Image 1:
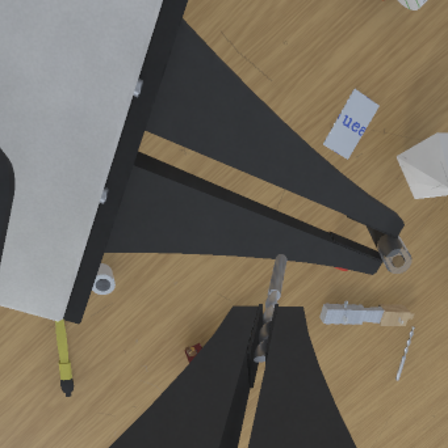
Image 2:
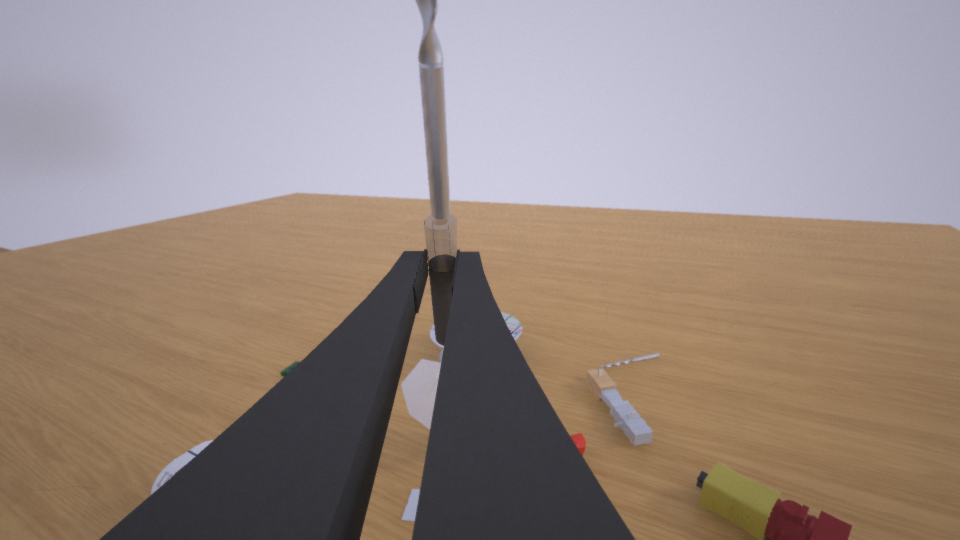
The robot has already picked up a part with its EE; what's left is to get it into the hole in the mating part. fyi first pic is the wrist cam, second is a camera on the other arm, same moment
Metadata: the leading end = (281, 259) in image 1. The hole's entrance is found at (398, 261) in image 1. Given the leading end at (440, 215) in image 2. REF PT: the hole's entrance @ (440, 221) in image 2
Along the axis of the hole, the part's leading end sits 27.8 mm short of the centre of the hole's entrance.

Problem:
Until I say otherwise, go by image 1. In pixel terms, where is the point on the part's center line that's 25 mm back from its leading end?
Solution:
(274, 293)

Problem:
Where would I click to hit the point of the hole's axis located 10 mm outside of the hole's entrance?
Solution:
(404, 272)

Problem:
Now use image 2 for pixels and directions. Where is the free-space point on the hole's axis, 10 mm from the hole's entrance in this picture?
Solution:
(438, 191)

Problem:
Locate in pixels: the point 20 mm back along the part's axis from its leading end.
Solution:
(433, 107)

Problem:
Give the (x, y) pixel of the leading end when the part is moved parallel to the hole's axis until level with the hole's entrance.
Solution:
(449, 325)

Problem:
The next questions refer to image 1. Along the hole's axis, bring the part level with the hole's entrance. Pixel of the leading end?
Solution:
(277, 227)

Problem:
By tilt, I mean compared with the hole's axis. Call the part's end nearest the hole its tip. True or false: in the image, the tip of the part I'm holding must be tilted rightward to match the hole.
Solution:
False

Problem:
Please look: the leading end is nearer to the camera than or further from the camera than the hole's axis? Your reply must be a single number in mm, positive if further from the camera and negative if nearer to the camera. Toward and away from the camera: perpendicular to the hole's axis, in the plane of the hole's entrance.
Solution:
-28

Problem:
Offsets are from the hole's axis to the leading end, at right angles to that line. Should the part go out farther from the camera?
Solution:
Yes

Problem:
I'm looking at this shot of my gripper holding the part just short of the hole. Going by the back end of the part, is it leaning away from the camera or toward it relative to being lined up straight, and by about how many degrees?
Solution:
Toward the camera, 4°

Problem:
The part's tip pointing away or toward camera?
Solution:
away
